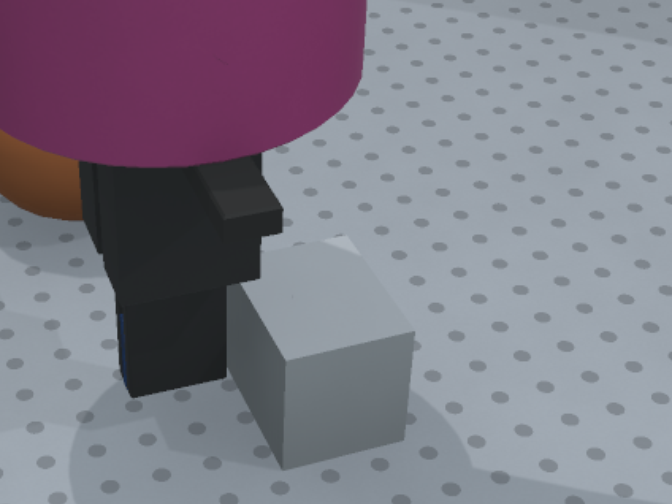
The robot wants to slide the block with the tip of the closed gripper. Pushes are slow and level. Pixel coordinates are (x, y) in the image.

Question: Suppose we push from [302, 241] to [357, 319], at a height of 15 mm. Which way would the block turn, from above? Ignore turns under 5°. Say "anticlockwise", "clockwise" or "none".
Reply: clockwise

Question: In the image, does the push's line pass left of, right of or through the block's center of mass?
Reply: Right of it

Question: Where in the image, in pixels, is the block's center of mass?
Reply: [315, 350]

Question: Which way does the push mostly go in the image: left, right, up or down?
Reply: down
